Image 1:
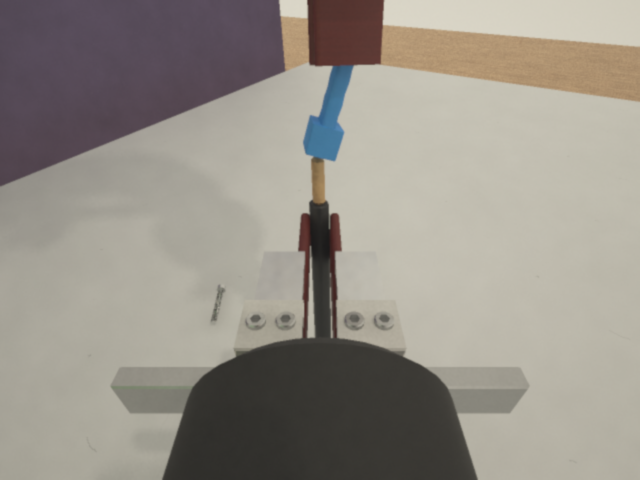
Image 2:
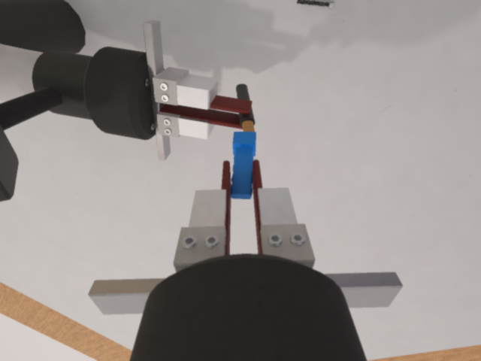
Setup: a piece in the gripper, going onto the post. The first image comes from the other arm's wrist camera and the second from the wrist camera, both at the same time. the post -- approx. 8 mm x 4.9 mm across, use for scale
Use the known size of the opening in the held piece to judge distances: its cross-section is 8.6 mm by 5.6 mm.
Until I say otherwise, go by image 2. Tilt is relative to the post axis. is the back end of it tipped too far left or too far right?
left
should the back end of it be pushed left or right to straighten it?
right
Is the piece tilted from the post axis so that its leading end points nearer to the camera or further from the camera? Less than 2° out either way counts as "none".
nearer
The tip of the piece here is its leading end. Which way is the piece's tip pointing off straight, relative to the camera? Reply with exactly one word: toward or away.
toward
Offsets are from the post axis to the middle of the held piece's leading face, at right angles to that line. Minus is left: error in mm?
-3.2 mm
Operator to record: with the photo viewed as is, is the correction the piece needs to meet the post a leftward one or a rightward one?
Rightward
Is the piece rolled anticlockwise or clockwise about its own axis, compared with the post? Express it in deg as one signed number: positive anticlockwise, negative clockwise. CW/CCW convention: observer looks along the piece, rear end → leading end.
0
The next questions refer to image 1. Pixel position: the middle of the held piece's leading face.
[318, 152]
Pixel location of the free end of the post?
[317, 157]
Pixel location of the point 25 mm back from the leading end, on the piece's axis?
[338, 81]
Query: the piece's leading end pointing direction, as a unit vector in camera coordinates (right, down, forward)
[-0.27, 0.83, 0.49]
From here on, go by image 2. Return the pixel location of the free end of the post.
[249, 135]
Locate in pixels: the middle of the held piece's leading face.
[245, 137]
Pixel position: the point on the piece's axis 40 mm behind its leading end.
[241, 189]
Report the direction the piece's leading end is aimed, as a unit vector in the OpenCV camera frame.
[0.06, -0.82, 0.57]
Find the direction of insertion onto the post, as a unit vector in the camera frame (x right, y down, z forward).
[-0.05, -0.61, 0.79]
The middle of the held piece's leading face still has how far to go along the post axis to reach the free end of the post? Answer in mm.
2.7 mm
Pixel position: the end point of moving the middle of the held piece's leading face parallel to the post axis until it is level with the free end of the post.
[244, 135]
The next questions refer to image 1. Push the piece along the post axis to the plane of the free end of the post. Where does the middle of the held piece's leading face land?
[318, 159]
